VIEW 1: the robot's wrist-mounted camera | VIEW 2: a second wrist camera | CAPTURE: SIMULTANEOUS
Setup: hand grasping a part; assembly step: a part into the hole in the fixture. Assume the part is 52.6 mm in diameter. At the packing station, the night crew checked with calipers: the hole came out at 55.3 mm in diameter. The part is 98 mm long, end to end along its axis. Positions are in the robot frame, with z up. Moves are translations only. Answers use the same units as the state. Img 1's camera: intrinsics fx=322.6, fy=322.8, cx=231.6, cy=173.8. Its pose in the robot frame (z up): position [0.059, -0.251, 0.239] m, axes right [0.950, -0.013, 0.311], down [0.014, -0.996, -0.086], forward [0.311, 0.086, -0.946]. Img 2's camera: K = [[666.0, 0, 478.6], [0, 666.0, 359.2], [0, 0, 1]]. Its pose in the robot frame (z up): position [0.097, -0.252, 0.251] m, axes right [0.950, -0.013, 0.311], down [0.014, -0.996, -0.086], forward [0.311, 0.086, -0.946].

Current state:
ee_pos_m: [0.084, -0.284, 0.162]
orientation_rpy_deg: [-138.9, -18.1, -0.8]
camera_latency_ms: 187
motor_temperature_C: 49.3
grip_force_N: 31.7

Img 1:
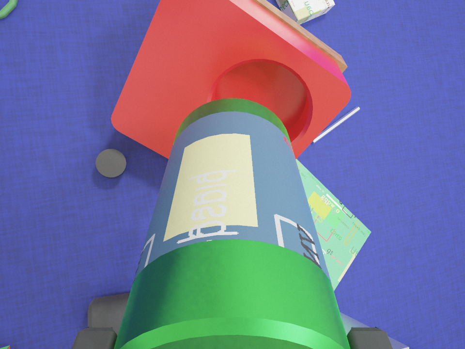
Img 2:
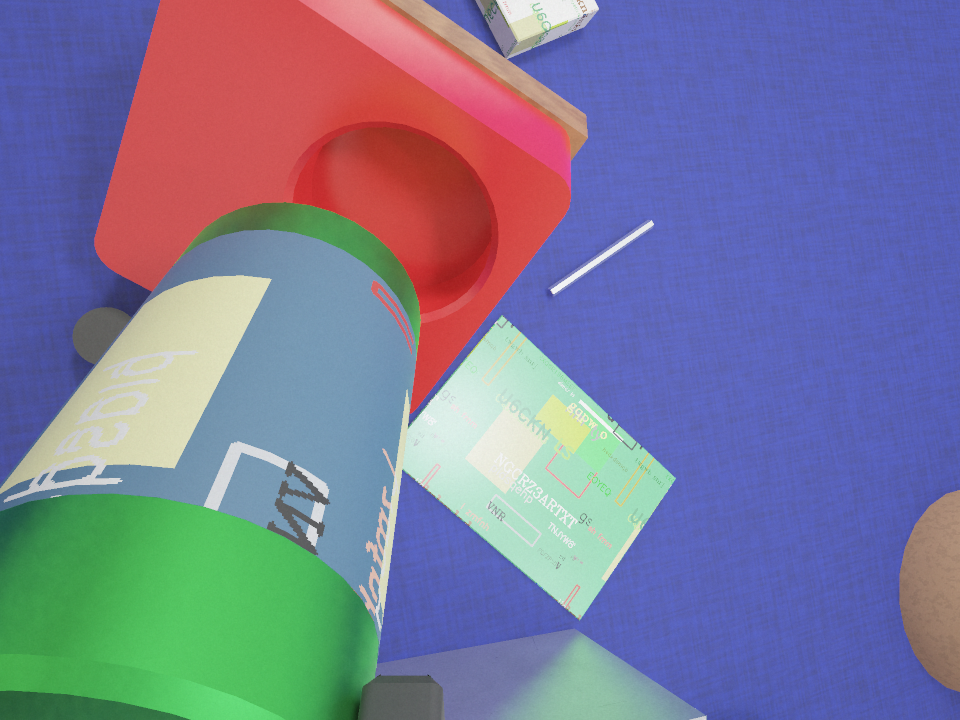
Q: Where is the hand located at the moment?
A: [0.084, -0.284, 0.162]
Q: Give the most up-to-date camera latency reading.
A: 187 ms
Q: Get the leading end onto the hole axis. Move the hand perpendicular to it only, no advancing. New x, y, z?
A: [0.094, -0.285, 0.166]
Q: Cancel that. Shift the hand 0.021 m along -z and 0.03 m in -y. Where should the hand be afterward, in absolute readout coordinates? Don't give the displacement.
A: [0.084, -0.314, 0.141]
